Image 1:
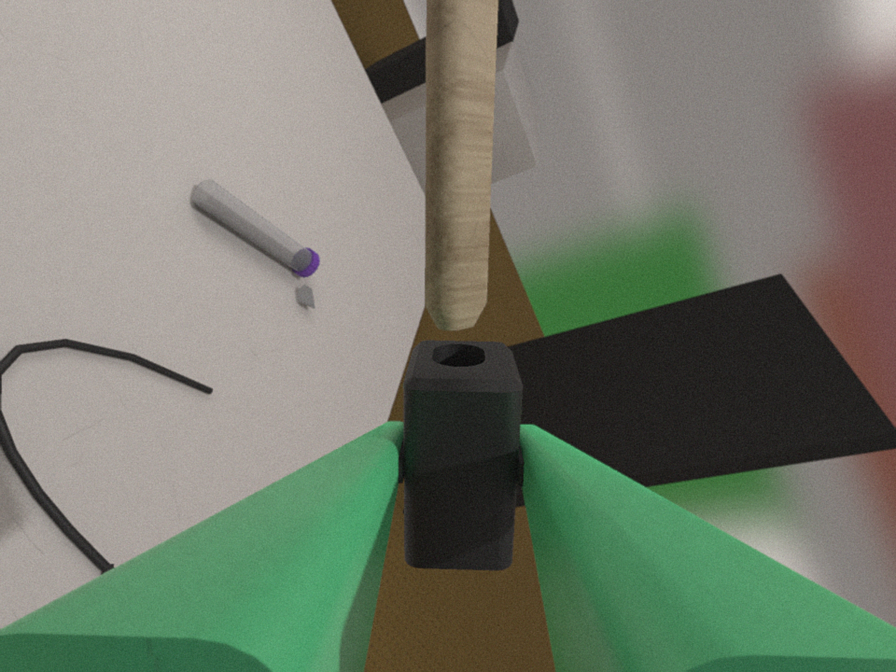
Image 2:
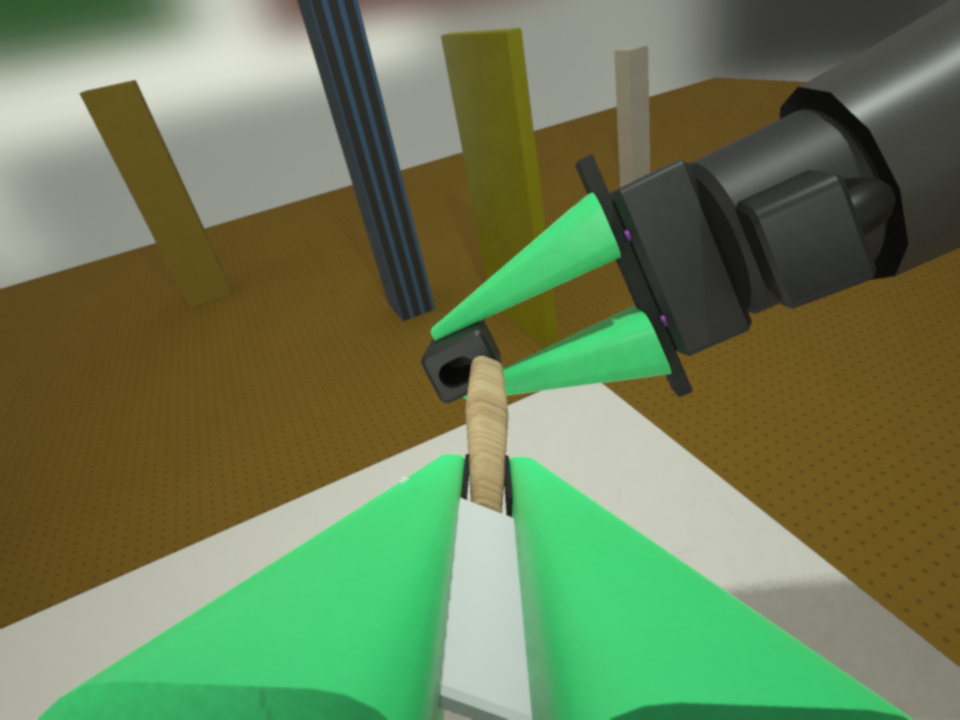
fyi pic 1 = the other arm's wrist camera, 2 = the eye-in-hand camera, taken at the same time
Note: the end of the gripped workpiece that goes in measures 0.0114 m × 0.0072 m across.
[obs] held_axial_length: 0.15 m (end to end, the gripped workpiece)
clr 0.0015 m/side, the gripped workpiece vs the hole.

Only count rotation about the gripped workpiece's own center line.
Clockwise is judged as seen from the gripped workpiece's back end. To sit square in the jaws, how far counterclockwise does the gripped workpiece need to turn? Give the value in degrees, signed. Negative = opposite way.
20.3

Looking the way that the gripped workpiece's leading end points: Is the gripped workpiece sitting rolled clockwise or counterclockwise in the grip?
clockwise

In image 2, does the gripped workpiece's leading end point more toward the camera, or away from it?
away

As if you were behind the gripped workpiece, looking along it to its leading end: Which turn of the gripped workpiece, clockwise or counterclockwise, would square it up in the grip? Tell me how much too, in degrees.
counterclockwise, 20.3°

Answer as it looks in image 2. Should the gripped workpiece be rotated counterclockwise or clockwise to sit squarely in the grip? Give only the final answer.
counterclockwise
